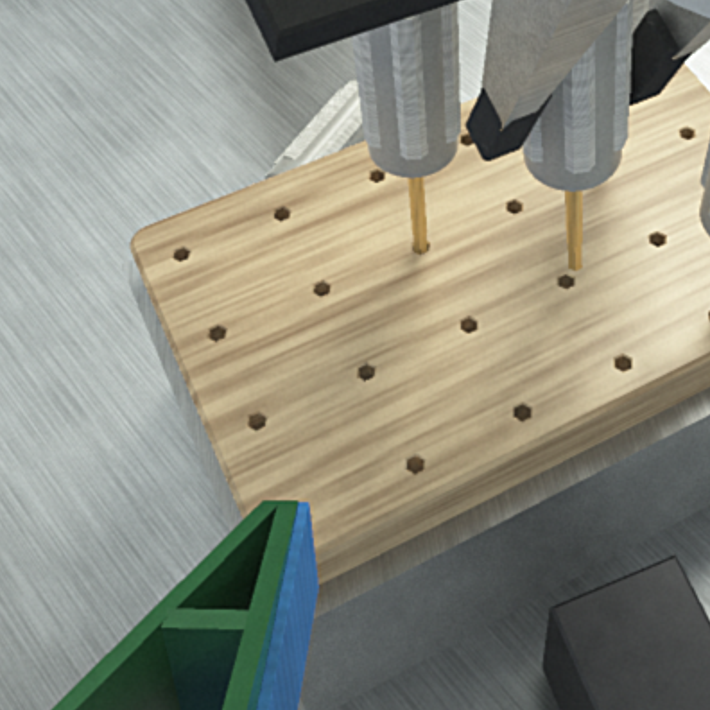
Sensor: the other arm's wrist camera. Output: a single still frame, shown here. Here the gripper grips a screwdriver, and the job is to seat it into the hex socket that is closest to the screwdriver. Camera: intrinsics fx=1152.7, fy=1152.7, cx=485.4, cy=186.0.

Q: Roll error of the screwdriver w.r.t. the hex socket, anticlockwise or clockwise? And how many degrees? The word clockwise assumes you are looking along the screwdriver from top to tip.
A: Can't tell exactly from this view: probably between 22° clockwise and 11° anticlockwise. I'd look again from closer, or from another side.
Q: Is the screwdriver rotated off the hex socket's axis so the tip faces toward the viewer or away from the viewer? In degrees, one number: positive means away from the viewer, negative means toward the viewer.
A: 3
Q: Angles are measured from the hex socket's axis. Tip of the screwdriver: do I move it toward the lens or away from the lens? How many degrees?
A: Toward the lens, 3°
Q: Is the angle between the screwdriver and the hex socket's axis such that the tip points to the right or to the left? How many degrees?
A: 4° right
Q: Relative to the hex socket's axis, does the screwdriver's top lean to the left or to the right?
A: Left
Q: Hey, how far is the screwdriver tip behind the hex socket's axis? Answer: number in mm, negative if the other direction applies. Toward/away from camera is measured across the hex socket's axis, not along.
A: -2.6
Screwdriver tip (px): [575, 265]
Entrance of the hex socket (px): [565, 280]
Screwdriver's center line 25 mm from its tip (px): [573, 200]
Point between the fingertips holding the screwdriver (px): [565, 108]
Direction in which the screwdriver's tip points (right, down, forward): [0.08, 0.59, 0.81]
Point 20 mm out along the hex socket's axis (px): [571, 228]
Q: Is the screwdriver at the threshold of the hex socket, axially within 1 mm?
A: No
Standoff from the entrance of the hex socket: 10.2 mm
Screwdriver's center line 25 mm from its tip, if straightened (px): [582, 195]
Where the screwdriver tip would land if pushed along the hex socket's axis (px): [572, 290]
